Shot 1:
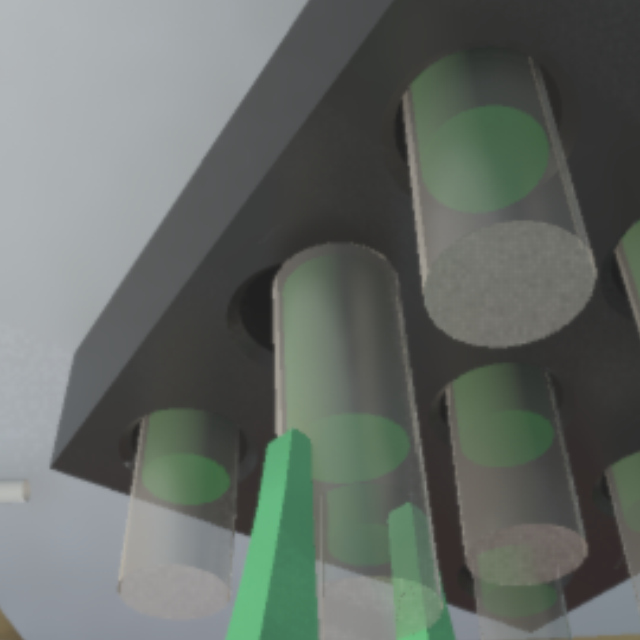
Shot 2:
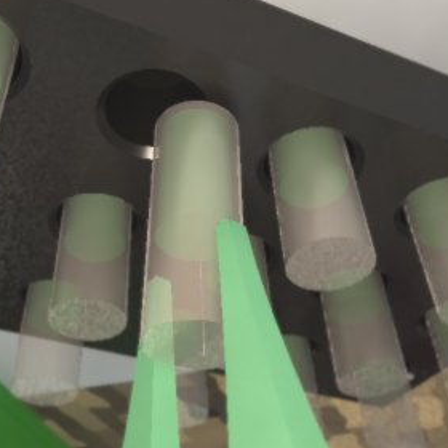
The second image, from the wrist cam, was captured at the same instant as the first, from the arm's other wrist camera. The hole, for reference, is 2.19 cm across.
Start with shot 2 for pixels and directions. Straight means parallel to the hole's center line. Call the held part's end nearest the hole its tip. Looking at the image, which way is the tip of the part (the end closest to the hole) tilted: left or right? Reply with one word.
right
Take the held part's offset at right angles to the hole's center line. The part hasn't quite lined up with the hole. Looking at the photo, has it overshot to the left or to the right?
It has overshot to the right.
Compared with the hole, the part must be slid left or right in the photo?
Left
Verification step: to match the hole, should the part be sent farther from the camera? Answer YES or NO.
NO
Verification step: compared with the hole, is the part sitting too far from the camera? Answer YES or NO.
YES
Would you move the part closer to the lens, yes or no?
Yes
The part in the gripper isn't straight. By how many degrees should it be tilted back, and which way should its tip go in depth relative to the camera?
3°, tip away from the camera
